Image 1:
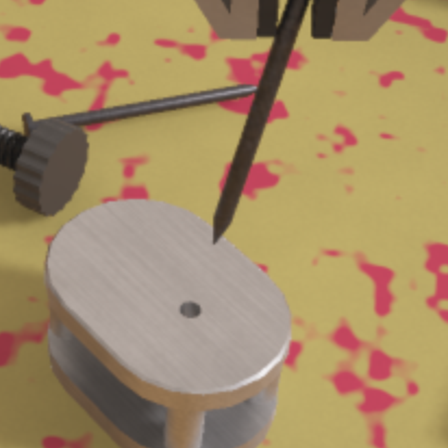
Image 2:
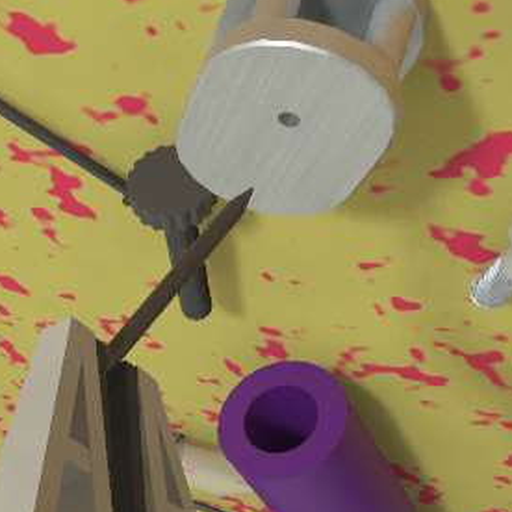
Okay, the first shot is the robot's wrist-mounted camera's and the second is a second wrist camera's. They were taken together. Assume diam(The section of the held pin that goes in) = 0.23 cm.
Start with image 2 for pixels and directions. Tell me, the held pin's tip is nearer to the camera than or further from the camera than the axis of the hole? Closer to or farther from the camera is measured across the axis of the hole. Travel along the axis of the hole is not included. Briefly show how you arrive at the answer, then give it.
Image 2: tip at (252, 188), hole at (289, 119)
Image 1: tip at (213, 244), hole at (190, 309)
Let g be the gap along the axis, d the offset away from image 2's camera, and s the offset to the right in image 2
s ≈ -1.4 mm
In image 2 it looks 8.6 mm out along the axis: 0.79 g + 0.61 d = 8.6
In image 1 it looks 2.0 mm across the axis (right is positive): -0.79 d - 0.61 s = 2.0
Solving: g = 12.0 mm, d = -1.5 mm
Answer: nearer
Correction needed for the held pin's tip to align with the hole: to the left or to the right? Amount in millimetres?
1.4 mm right
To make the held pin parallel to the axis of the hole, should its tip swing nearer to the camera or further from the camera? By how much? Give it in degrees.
0 degrees
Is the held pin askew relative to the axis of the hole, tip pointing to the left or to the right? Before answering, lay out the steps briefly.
Tip at (252, 188)
20 mm back along its center line: (151, 308)
If it were straight, that would be at (201, 333)
The difference has a component of 55.2 px to the left
At about 9.15 px/mm, that's 55.2 / 9.15 = 6.0 mm
Its tail end leans asin(6.0 / 20) = 17° that way, so its tip points to the right
Answer: right
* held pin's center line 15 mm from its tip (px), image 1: (252, 134)
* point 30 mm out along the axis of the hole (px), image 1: (209, 125)
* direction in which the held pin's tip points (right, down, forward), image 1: [-0.28, 0.74, 0.61]
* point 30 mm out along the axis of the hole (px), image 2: (217, 328)
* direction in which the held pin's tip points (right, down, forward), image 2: [0.63, -0.70, 0.33]
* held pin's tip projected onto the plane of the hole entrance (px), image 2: (280, 109)
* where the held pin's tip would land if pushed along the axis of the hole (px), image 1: (206, 309)
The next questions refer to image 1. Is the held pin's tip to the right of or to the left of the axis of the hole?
right
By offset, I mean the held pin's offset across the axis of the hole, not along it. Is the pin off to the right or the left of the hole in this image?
The right
